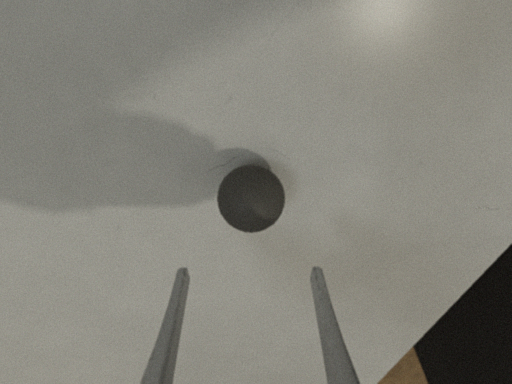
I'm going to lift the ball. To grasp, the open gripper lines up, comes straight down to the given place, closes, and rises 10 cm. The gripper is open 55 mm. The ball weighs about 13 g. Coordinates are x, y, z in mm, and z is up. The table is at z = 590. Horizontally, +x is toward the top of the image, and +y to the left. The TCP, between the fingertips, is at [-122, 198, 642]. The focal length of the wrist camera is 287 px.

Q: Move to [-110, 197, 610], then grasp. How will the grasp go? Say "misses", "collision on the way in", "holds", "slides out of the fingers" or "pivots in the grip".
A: holds

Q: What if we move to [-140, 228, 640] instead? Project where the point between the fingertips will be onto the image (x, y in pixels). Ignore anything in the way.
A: [189, 289]

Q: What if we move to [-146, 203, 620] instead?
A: [241, 261]

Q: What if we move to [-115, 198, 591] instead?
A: [249, 185]

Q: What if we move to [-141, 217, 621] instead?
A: [215, 258]

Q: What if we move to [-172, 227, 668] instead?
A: [193, 373]

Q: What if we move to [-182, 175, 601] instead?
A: [283, 267]
